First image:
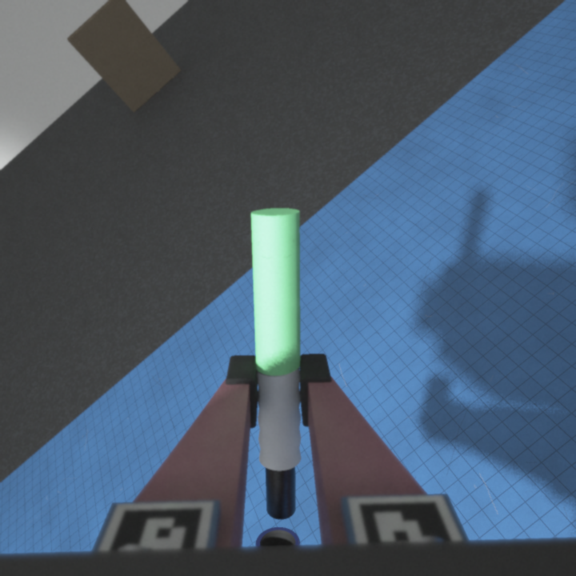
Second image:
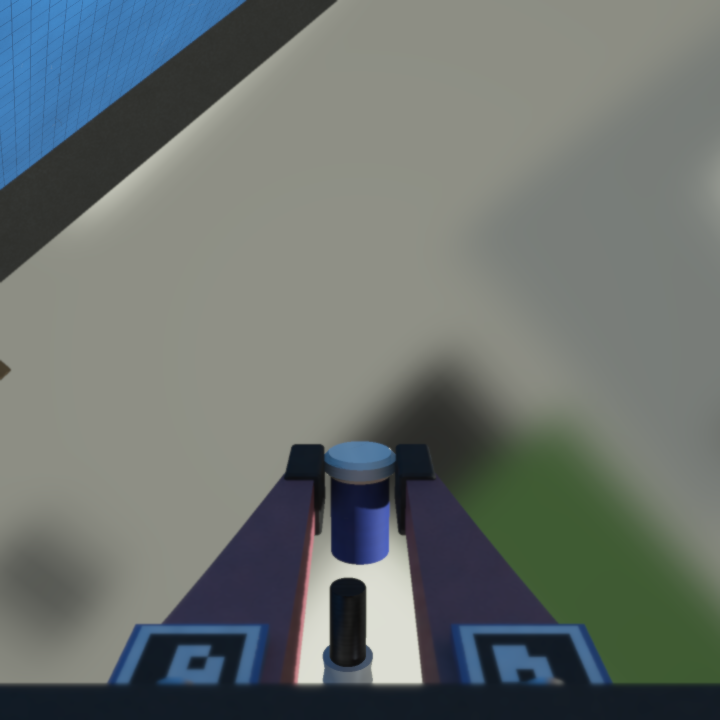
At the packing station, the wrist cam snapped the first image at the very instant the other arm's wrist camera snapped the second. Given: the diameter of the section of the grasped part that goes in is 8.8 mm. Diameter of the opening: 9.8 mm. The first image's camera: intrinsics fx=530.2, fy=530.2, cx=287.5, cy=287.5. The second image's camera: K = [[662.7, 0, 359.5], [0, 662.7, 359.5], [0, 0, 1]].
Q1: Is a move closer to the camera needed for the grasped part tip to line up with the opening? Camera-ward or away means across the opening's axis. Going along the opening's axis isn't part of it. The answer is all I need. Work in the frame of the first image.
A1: yes
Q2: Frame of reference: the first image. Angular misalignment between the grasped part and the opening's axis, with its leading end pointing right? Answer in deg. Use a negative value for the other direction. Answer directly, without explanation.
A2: -1
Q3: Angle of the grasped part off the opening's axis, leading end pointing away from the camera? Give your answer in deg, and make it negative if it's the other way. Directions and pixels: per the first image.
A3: 0
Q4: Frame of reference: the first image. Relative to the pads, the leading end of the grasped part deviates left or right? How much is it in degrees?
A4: 0 degrees
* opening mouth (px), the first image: x=277, y=542
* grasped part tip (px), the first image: x=281, y=509
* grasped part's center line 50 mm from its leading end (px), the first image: x=278, y=356
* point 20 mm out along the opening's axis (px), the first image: x=275, y=486
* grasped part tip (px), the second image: x=348, y=586
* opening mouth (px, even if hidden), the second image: x=360, y=550
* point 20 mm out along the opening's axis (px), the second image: x=360, y=627
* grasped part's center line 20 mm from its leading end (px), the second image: x=347, y=662
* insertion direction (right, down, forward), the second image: [0.00, -0.98, -0.21]
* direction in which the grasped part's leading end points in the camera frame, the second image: [0.01, -0.98, -0.20]
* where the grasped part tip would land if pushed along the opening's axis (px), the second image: x=347, y=548
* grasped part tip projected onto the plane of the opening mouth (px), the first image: x=282, y=536
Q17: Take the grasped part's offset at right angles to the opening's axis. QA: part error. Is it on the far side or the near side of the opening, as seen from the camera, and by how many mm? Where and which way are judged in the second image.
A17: Far side, 0.7 mm
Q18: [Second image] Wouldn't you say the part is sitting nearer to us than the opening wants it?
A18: No
